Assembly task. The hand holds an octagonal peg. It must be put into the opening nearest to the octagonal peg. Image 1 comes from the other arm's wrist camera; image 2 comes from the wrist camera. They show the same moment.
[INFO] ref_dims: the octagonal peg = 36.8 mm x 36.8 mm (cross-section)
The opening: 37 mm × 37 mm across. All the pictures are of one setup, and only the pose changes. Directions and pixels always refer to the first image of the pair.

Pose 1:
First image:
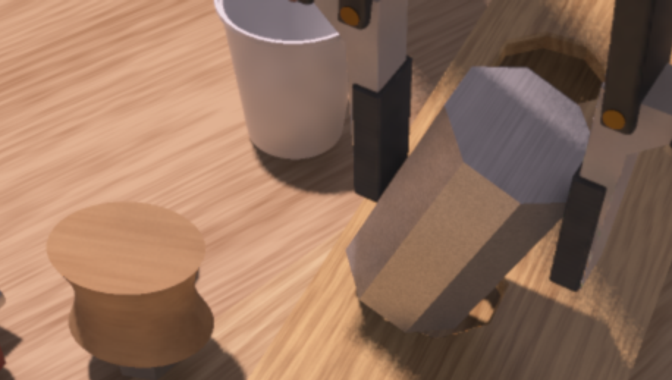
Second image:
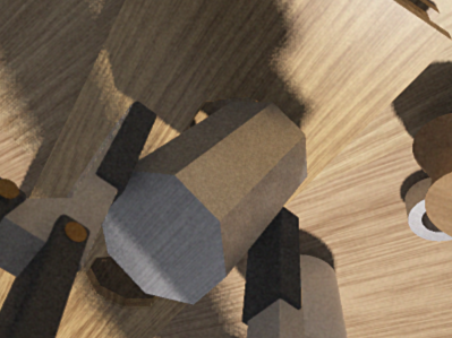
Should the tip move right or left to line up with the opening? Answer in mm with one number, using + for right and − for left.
7
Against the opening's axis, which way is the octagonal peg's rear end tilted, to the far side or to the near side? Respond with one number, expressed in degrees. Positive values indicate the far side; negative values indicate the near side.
-8
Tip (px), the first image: (412, 271)
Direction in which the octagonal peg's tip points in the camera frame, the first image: [-0.35, 0.42, 0.84]

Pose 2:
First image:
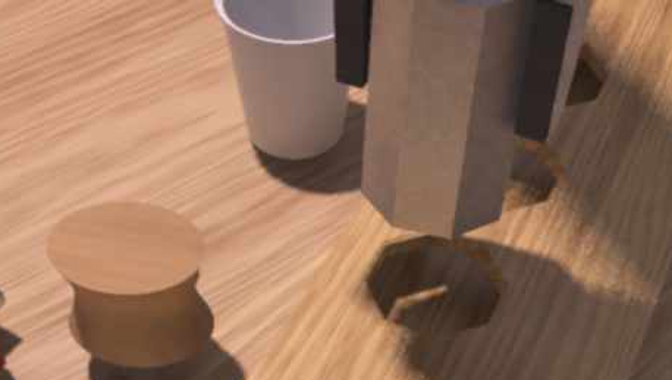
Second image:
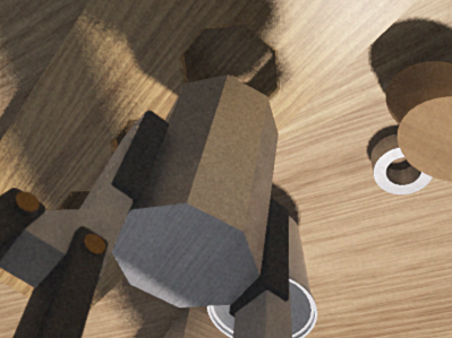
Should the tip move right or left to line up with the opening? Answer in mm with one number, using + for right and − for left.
3
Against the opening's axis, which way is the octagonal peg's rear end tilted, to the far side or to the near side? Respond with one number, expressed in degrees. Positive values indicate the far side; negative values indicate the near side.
4
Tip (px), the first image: (435, 188)
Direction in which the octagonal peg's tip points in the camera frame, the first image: [-0.04, 0.66, 0.75]
